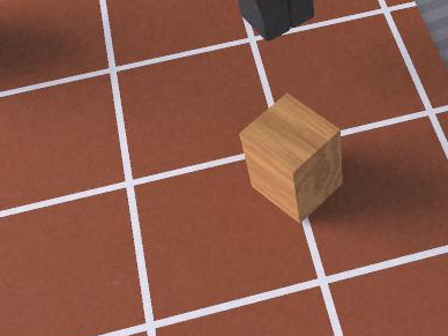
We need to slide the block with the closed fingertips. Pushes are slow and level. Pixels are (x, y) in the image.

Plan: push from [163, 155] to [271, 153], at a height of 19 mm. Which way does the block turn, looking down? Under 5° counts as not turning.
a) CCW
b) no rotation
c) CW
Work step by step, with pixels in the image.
In the image, it goes mostly right.
The center of mass is at [293, 159]. Projected to the push's height, it's at [292, 152].
The push's line passes through the center of mass.
Pushing right, through the center of mass, slides it with almost no turn.
Answer: b
